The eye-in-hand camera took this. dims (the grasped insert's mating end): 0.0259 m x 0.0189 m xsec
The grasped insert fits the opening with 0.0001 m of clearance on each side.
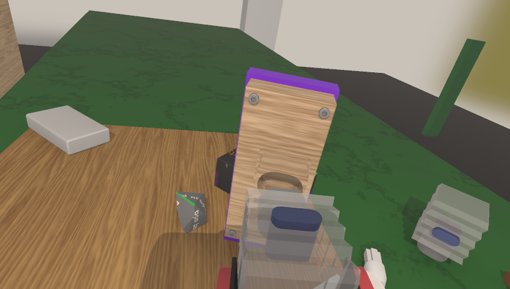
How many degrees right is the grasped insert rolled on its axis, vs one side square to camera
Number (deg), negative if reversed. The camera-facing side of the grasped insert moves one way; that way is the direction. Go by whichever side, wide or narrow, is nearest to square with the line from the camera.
14
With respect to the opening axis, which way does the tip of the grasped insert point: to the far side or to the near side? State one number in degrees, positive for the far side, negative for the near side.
-1
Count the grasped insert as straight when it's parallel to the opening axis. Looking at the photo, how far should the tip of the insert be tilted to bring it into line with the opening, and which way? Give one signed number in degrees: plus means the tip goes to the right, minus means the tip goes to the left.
8°
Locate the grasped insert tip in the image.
[281, 201]
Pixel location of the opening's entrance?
[279, 187]
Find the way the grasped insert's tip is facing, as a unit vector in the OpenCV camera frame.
[0.00, -0.50, 0.87]
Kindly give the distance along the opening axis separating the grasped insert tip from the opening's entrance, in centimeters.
1.2
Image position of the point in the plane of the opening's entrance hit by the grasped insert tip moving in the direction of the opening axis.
[283, 188]
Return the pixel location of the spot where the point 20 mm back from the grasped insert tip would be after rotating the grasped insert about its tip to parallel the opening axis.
[279, 228]
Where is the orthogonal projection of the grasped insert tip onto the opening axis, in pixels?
[278, 200]
